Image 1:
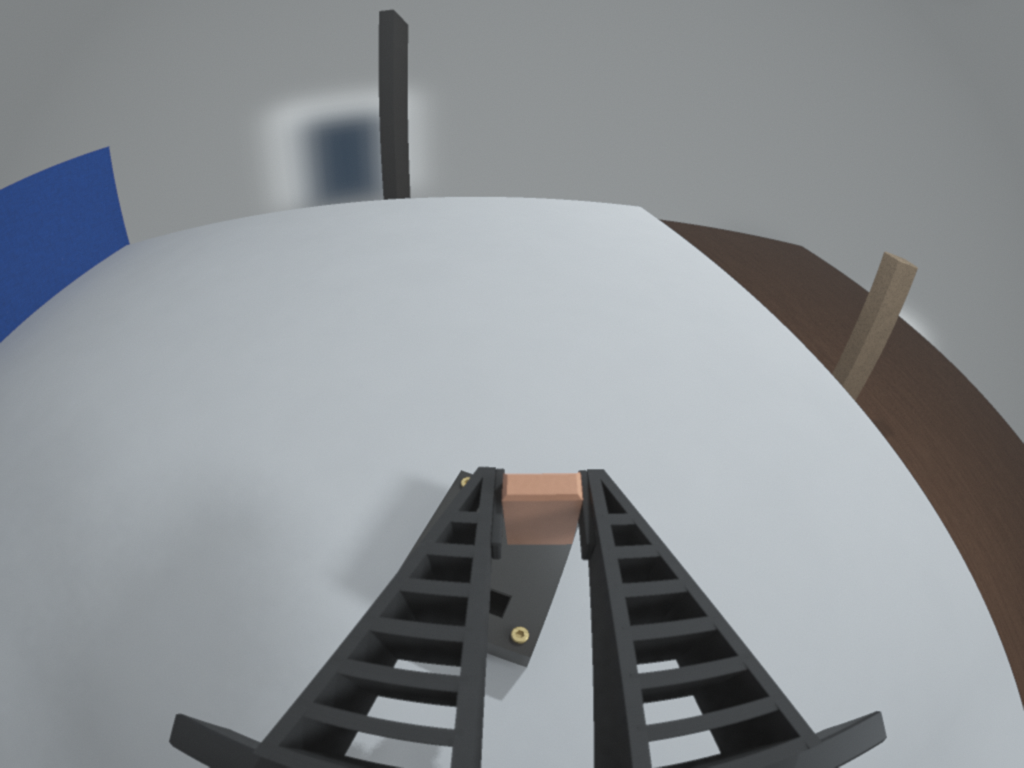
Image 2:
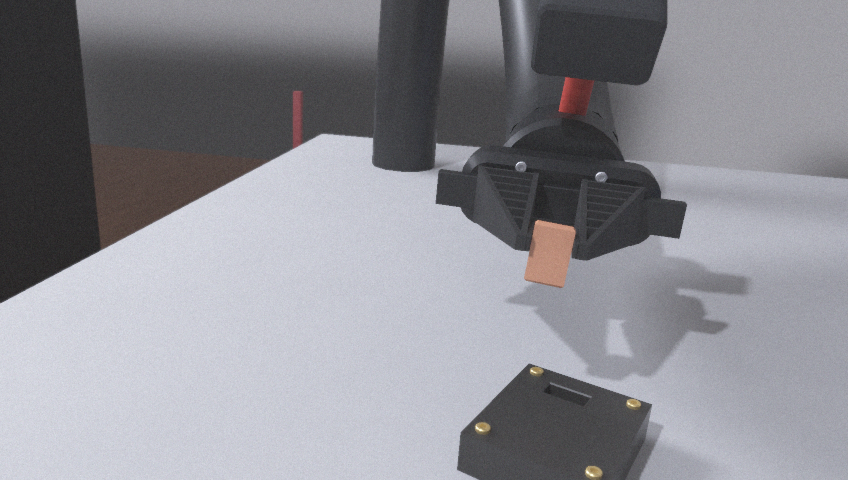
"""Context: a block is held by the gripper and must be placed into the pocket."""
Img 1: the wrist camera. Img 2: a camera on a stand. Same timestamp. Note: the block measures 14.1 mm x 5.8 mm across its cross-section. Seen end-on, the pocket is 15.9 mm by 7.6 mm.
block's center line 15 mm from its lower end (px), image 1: x=541, y=502
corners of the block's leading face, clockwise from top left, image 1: x=512, y=525, x=567, y=525, x=568, y=542, x=511, y=542
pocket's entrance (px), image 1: x=481, y=597
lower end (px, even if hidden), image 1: x=539, y=534
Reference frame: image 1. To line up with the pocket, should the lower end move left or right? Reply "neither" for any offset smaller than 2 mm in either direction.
left
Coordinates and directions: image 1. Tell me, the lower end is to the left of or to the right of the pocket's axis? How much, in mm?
13.8 mm right
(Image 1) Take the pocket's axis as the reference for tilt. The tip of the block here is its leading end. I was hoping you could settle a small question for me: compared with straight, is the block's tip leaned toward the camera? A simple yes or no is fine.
No
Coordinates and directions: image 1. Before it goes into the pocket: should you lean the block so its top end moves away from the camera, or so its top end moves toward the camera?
away
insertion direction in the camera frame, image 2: [-0.06, 0.95, 0.31]
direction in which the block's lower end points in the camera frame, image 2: [-0.16, 0.96, 0.22]
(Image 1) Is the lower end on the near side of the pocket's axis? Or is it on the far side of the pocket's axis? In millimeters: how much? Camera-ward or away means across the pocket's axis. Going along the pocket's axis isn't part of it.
0.3 mm to the near side
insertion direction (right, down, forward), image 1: [-0.04, 0.79, 0.62]
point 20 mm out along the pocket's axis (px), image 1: x=480, y=571
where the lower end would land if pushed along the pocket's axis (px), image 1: x=526, y=601
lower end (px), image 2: x=543, y=282
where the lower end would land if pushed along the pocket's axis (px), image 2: x=529, y=386
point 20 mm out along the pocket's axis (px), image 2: x=573, y=346
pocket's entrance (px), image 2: x=566, y=394
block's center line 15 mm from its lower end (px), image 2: x=551, y=242
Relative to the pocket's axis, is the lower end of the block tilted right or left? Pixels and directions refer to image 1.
right
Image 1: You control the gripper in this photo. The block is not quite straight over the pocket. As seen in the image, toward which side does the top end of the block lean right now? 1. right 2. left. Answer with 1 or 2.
2
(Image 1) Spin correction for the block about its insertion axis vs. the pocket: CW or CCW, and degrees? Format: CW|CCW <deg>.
CW 19
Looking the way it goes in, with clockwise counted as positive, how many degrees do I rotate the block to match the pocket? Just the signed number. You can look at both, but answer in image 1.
+19
